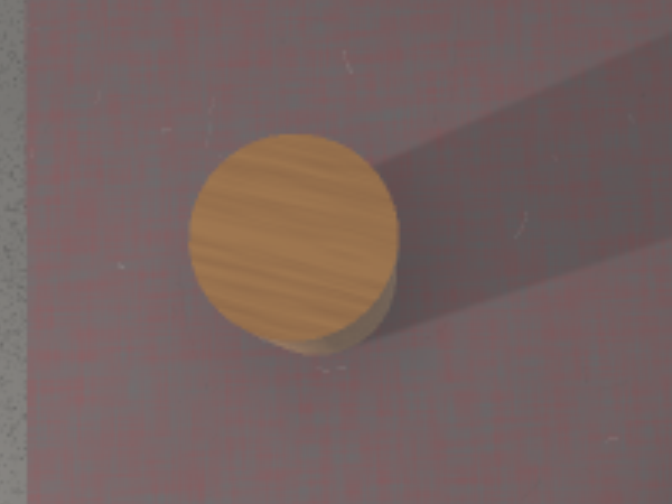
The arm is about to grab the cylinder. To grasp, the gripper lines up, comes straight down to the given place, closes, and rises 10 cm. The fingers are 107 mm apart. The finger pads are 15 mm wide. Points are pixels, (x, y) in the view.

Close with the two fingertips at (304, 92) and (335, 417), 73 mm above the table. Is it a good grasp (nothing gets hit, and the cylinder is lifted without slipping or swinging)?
Yes
